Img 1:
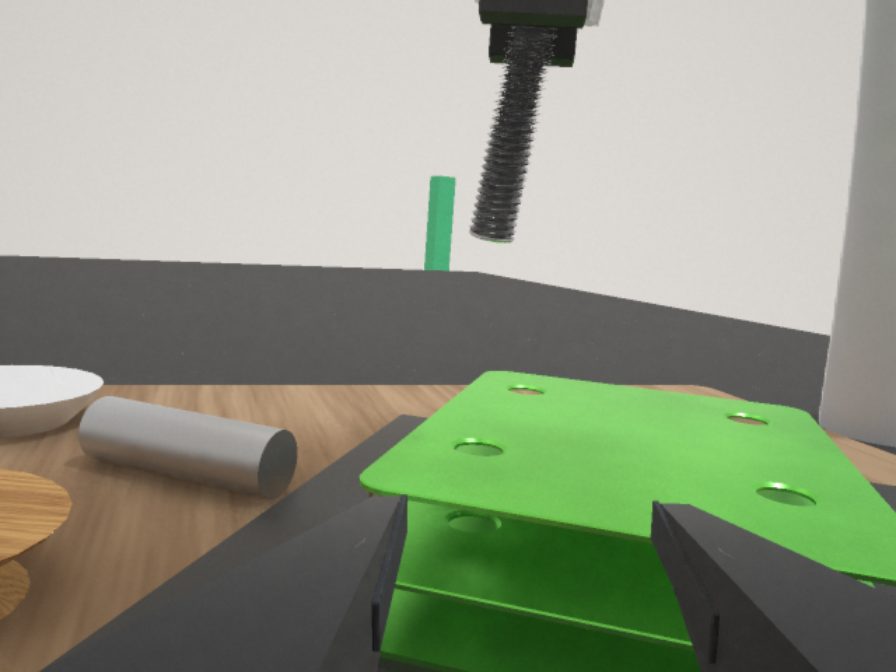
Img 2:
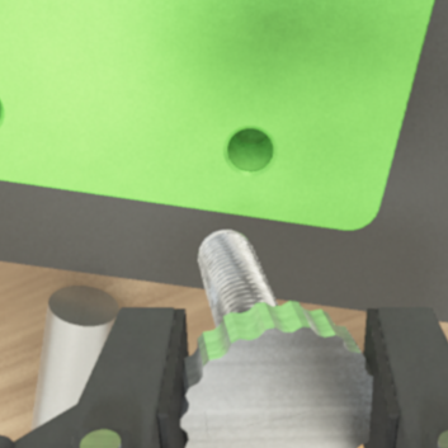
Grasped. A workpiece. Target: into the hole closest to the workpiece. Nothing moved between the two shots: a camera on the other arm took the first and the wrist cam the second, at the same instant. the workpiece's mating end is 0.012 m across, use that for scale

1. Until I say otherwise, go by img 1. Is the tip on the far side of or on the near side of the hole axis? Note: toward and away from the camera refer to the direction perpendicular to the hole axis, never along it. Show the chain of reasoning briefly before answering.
Img 1: tip at (490, 237), hole at (479, 446)
Img 2: tip at (225, 254), hole at (250, 151)
Let g be the gap along the axis, d the offset away from img 1's camera, and s the offset to the right in img 1
s ≈ -1.4 mm
In img 1 it looks 52.4 mm out along the axis: 0.96 g + 0.3 d = 52.4
In img 2 it looks -4.3 mm across the axis (right is positive): -0.99 d - 0.1 s = -4.3
Solving: g = 53.2 mm, d = 4.5 mm
=> far side

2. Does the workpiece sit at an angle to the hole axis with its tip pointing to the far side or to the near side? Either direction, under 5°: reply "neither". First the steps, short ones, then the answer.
If it were straight, the workpiece would be seen about 89° from end-on
It's seen about 78° from end-on
Its tail end leans 89 - 78 = 11° to the near side, so its tip points to the far side
=> far side

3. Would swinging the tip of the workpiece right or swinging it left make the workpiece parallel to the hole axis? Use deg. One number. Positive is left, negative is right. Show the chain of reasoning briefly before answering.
Tip at (490, 237)
30 mm back along its center line: (515, 115)
If it were straight, that would be at (501, 114)
The difference has a component of 14.7 px right
At about 4.14 px/mm, that's 14.7 / 4.14 = 3.6 mm
Its tail end leans asin(3.6 / 30) = 7° that way, so its tip points left
=> -7
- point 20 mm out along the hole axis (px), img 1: (485, 370)
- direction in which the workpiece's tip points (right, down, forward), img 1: [-0.18, 0.92, 0.34]
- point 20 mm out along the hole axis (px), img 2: (248, 182)
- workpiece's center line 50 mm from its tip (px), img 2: (268, 377)
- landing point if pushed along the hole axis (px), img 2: (234, 156)
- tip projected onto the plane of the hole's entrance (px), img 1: (474, 441)

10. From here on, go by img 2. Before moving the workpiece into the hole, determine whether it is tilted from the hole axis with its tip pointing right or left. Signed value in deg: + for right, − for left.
-10
